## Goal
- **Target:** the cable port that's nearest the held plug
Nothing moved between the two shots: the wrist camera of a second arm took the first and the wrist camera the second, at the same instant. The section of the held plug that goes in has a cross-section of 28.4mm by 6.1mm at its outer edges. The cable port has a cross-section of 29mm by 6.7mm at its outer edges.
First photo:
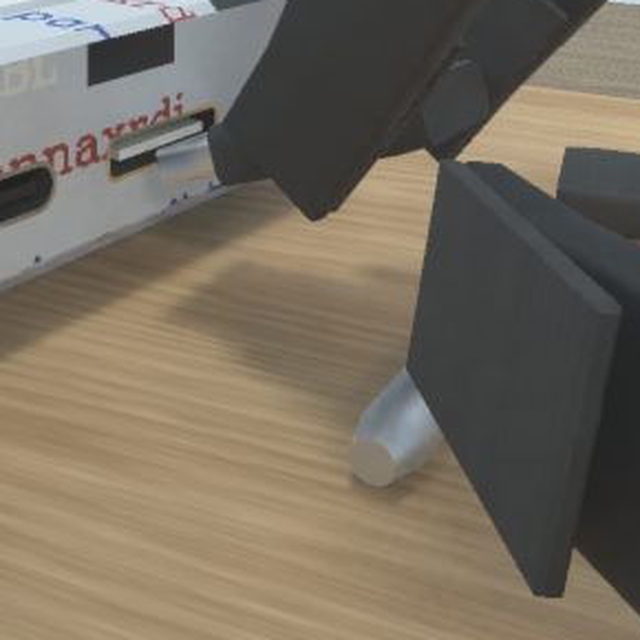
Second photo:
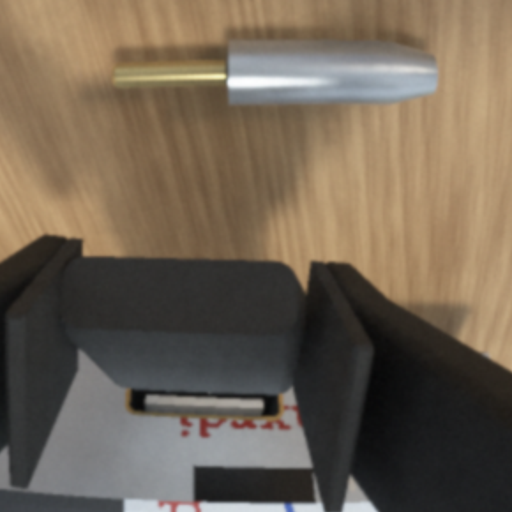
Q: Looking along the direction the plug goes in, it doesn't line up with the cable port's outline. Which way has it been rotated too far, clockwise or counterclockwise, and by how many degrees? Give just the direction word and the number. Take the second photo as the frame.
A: clockwise 3

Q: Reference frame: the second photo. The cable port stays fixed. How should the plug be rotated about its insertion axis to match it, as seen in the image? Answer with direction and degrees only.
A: counterclockwise 3 degrees

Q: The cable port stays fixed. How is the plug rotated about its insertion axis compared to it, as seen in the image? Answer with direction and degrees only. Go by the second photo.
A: clockwise 3 degrees

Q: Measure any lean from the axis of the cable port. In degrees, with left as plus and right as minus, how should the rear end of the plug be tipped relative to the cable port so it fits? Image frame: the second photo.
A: -6°

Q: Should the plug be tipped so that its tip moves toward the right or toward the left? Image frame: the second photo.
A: Its tip should move toward the left.

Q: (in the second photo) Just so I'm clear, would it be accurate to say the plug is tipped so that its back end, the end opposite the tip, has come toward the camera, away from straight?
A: Yes

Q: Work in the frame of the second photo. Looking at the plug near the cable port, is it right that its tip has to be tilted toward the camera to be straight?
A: Yes
